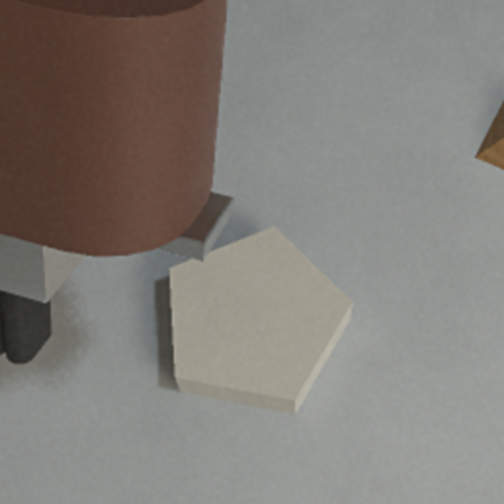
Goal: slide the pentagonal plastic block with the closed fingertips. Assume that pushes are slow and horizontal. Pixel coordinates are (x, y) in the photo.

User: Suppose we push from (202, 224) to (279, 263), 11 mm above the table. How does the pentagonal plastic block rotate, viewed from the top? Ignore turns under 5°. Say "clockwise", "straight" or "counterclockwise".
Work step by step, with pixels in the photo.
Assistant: In the photo, it goes mostly right.
The center of mass is at (254, 321).
The push's line passes above the center of mass.
Pushing right, above the center of mass, turns it clockwise.
Answer: clockwise
